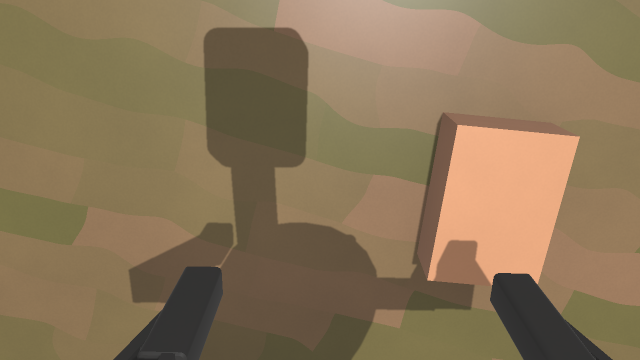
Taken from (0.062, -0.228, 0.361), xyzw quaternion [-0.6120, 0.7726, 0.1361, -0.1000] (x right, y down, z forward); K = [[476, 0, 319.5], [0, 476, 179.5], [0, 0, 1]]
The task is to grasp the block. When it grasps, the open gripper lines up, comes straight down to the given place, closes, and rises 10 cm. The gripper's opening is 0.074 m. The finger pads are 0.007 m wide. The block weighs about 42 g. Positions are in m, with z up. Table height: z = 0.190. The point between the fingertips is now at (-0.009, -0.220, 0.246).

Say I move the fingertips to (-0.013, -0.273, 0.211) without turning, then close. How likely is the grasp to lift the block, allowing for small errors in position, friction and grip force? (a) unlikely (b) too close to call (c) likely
b
